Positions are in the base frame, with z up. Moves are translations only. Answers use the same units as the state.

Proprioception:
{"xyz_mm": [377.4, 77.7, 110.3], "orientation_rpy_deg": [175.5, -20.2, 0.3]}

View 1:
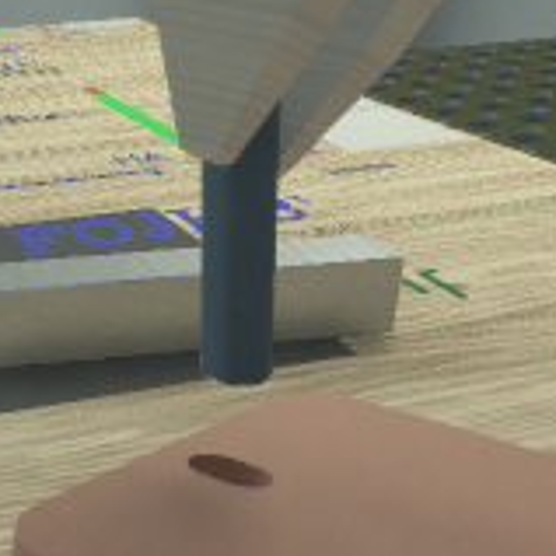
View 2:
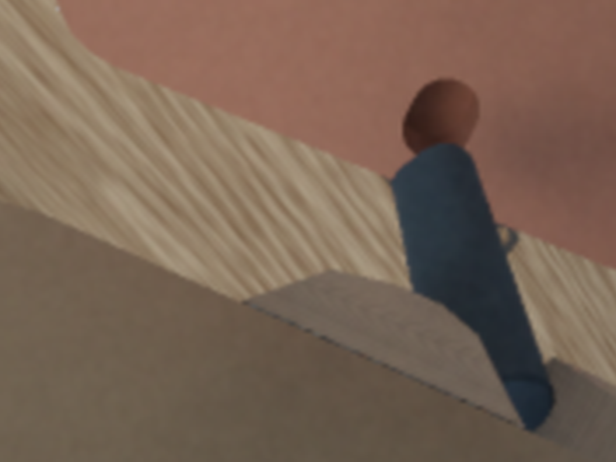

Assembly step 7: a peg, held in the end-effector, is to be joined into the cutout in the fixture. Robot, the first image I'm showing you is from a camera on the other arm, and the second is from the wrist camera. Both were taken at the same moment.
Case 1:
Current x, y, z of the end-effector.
[377.4, 77.7, 110.3]
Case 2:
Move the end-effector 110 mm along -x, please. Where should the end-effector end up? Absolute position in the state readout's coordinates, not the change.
[267.4, 77.7, 110.3]
